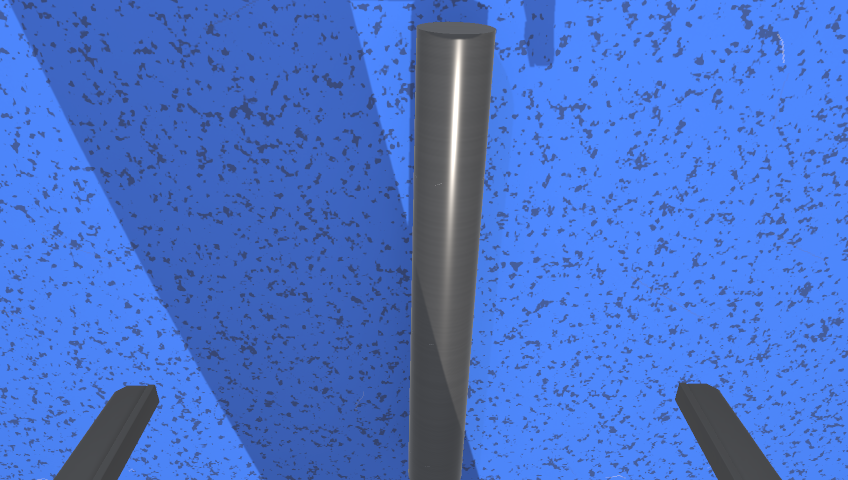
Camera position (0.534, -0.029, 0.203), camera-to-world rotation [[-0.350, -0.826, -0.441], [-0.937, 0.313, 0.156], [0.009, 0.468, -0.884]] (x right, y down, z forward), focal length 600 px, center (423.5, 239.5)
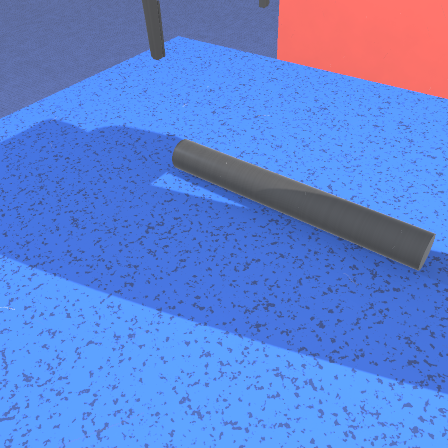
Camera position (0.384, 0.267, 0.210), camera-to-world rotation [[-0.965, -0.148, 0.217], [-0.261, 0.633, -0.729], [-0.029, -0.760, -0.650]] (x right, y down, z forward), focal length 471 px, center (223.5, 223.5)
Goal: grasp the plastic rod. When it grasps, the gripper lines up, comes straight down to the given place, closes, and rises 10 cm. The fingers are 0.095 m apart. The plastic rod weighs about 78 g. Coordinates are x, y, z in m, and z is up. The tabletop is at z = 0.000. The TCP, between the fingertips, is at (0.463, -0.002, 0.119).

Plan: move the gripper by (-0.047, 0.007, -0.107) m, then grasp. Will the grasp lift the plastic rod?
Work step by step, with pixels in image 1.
Open fingertips: (318, 291) and (570, 291)
Their height above the table: 0.012 m
Way in: clear.
The fingers overlap it by 0.012 m from their tips.
Width at the pads: 0.023 m
Once gripped, the pads press on it about 5° from head-on.
Weight: about 78 g
Center of mass: (443, 293), 0.003 m horizontally from the middle of where it's gripped
The pads can hold that.
Answer: Yes.

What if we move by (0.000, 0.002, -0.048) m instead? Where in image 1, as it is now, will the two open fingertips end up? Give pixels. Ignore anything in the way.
(223, 264) and (598, 263)

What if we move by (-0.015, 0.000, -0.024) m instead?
(233, 365) and (646, 363)

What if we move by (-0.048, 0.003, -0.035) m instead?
(295, 433) and (645, 431)

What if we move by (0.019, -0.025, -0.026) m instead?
(263, 198) and (734, 198)

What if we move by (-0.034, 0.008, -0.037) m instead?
(256, 397) and (615, 395)

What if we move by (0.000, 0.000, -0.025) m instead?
(202, 312) and (632, 311)
